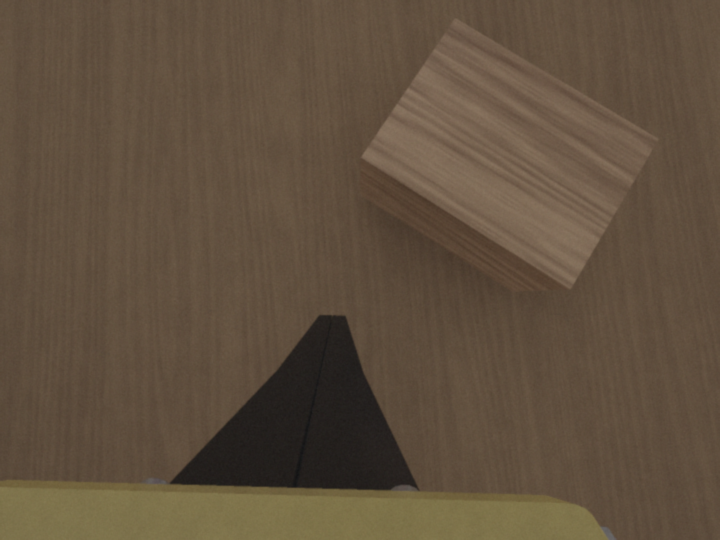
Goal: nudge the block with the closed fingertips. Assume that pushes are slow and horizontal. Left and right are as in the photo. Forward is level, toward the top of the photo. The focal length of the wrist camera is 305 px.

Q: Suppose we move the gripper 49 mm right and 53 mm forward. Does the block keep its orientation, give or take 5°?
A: Yes.
